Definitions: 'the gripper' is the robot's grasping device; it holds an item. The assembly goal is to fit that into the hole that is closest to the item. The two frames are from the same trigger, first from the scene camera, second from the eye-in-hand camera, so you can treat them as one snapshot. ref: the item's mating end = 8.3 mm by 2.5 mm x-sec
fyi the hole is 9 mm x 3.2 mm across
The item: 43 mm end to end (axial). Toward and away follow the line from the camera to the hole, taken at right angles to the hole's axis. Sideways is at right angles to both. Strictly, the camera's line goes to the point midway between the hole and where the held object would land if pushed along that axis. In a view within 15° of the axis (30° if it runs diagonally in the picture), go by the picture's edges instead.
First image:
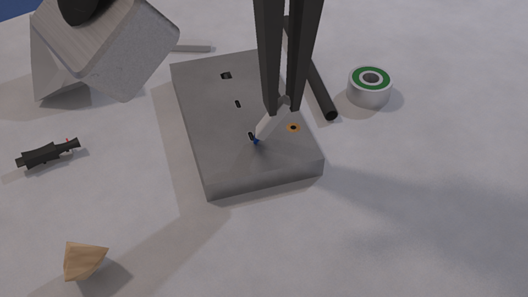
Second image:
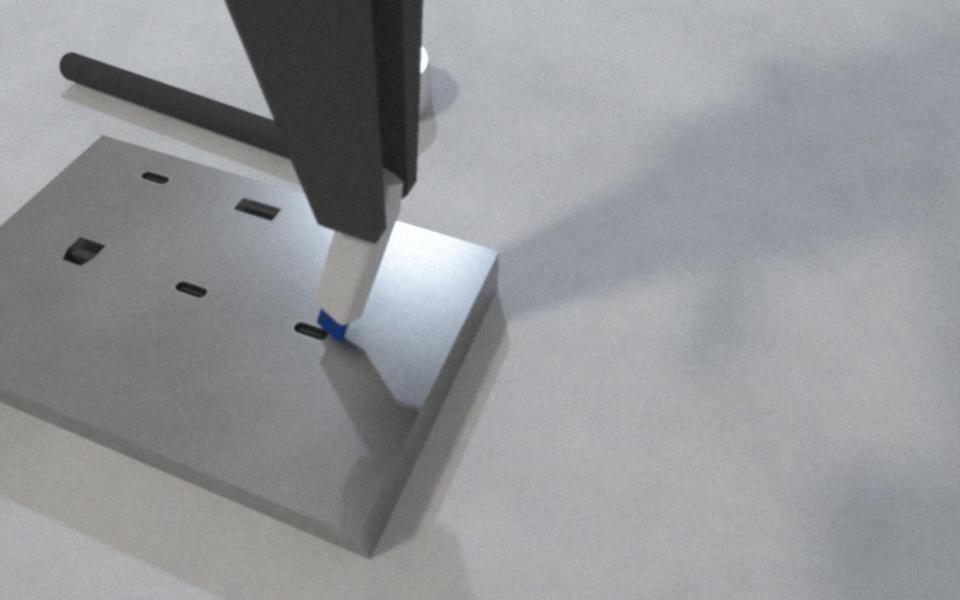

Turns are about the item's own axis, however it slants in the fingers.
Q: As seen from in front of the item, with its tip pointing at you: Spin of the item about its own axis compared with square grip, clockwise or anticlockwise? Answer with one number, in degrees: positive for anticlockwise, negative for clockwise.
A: 22
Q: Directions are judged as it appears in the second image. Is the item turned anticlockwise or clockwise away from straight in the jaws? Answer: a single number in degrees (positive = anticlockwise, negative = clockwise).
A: -22
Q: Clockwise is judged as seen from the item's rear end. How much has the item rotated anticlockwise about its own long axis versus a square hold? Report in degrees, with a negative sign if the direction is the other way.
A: -22
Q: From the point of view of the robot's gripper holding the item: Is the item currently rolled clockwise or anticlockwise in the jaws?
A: Clockwise
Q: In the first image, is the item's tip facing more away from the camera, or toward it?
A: Away
